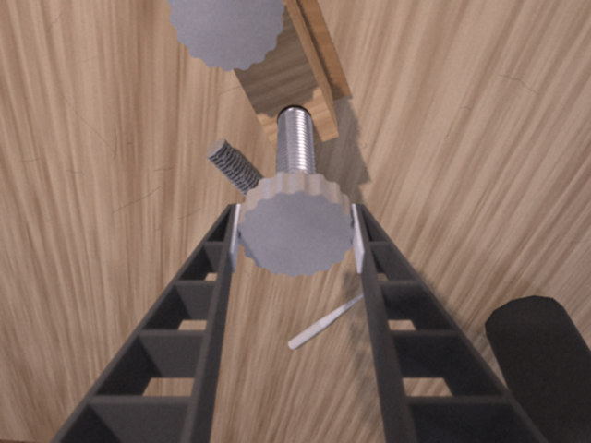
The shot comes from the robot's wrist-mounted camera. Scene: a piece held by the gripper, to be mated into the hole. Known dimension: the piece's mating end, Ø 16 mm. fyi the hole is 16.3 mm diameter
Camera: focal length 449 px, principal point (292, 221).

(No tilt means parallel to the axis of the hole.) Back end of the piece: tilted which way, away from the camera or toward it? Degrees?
Away from the camera, 2.8°
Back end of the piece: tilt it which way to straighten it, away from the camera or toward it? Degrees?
Toward the camera, 2.8°
